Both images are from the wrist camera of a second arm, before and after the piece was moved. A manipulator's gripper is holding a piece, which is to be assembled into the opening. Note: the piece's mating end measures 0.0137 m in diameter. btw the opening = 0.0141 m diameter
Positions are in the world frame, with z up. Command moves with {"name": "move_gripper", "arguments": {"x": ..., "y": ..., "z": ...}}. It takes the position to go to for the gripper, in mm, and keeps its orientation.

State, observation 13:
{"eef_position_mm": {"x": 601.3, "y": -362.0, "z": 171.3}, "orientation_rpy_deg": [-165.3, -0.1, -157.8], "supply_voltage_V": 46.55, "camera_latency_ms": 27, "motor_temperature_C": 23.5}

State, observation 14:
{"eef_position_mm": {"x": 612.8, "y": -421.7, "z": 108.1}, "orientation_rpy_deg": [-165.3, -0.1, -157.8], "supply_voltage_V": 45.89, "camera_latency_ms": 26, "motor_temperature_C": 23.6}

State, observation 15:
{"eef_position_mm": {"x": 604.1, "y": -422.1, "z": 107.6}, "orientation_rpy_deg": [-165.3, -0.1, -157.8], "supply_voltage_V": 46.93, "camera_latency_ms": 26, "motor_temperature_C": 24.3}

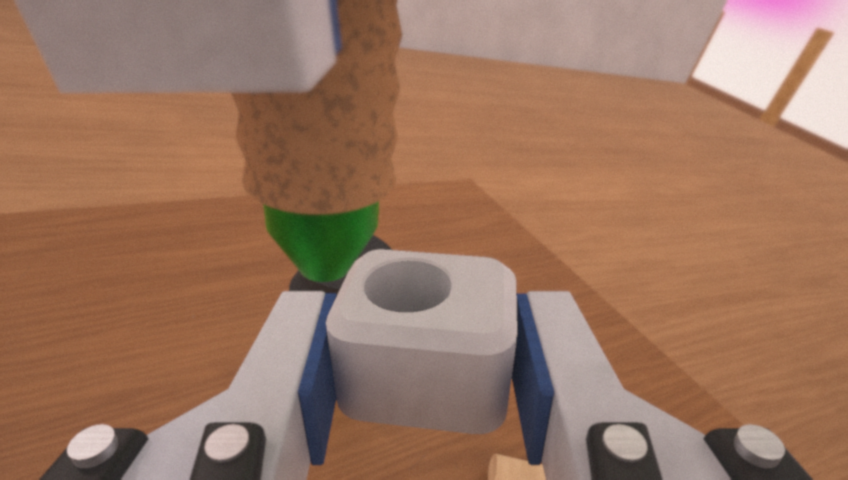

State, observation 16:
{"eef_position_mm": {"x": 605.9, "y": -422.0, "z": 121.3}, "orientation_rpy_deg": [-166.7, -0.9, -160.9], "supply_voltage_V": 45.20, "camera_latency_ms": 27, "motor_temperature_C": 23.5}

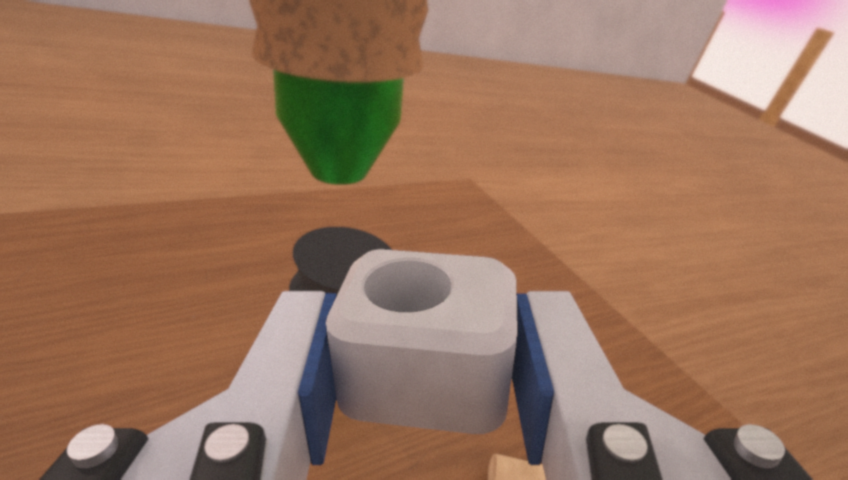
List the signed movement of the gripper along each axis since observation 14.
{"x": -6.9, "y": -0.3, "z": 13.2}
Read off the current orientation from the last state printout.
[-166.7, -0.9, -160.9]
